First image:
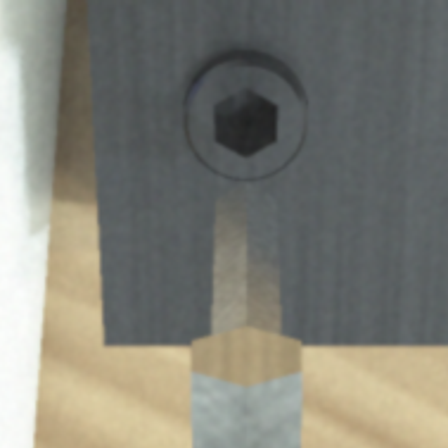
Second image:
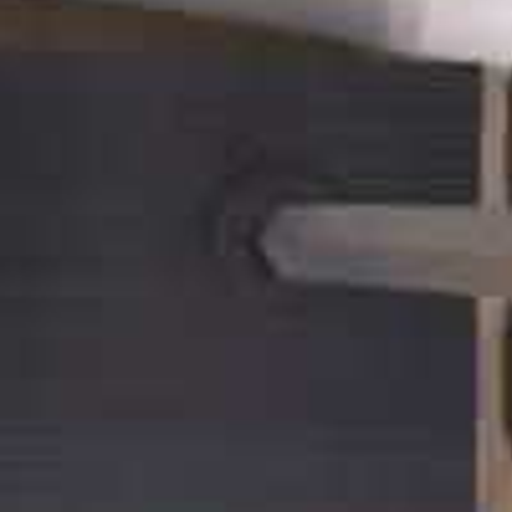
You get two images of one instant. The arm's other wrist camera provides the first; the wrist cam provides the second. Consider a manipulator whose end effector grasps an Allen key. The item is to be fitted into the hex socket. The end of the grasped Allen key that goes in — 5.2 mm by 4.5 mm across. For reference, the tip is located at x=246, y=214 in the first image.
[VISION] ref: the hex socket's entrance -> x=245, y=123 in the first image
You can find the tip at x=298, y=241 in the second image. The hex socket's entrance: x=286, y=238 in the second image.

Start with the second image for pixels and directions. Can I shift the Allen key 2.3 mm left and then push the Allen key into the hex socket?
Not yet. That move goes the wrong way. Shift the Allen key 2.3 mm right. Then push it straight in.
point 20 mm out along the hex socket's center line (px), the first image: x=245, y=231
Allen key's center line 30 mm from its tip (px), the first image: x=246, y=413
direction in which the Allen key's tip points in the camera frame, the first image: [0.00, -0.61, 0.79]
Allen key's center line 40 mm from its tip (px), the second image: x=498, y=251
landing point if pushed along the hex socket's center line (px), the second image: x=252, y=238
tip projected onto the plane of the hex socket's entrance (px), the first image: x=246, y=152
